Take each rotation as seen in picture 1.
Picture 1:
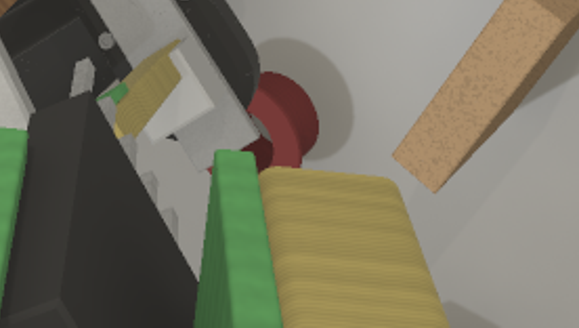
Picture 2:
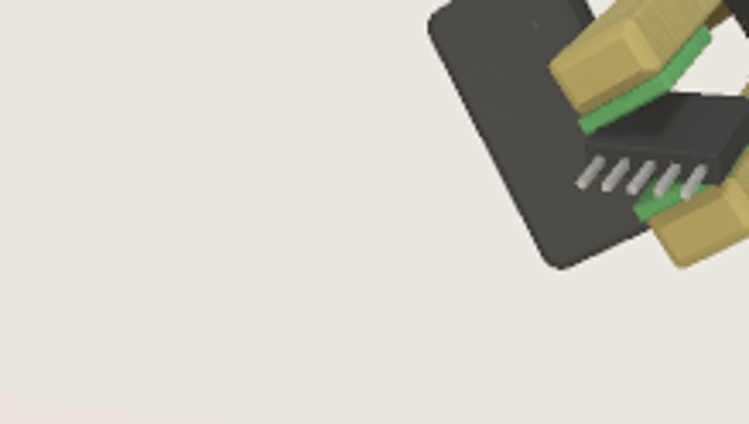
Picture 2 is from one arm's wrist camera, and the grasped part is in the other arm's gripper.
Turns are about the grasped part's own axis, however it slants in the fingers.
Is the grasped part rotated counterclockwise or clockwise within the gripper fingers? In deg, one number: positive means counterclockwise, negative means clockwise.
31
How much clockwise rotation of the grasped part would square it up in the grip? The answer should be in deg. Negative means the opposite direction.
31
